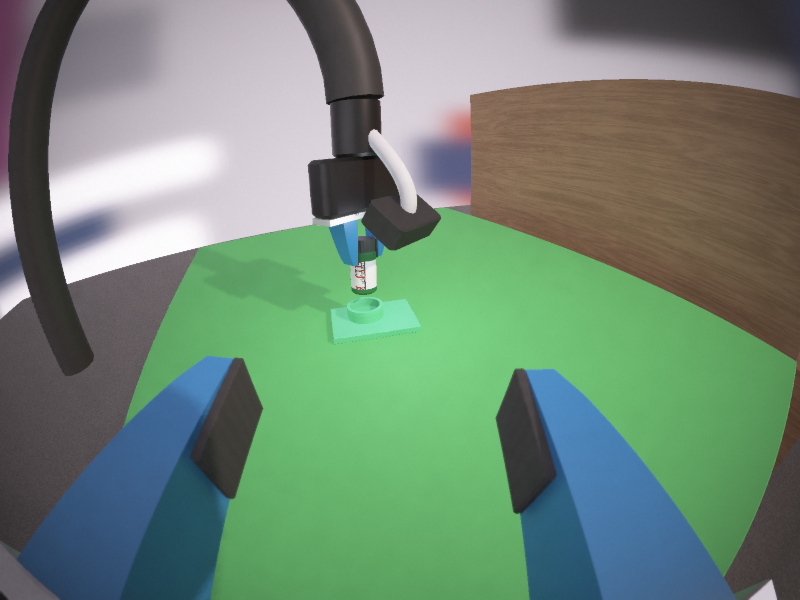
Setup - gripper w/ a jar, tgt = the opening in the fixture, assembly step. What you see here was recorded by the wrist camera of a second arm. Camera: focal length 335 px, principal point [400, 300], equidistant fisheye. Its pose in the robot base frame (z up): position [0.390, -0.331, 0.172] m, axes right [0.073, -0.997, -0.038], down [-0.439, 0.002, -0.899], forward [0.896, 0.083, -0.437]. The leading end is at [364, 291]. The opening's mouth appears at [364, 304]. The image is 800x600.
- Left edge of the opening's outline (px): [349, 305]
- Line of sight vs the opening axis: 64 deg
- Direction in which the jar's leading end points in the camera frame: [0.00, 0.93, 0.36]
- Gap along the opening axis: 15 mm
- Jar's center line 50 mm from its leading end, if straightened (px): [360, 243]
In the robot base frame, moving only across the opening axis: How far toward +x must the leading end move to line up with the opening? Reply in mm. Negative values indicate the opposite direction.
-1
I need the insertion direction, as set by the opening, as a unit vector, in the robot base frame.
[0.00, 0.00, -1.00]
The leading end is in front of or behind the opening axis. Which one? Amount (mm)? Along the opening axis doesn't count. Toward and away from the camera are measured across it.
Can't tell exactly from this view: somewhere between 5 mm in front and 6 mm behind. I'd look again from closer, or from another side.
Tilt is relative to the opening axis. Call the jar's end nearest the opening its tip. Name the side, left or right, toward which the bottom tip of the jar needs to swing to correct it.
right
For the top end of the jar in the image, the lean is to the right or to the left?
right
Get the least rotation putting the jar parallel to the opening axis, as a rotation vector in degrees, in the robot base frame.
[-2, -5, 0]
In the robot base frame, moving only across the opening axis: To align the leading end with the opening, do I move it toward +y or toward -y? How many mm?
0 mm
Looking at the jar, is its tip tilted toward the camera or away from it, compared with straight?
toward
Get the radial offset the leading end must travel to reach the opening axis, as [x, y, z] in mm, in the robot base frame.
[-0.9, 0.4, 0.0]
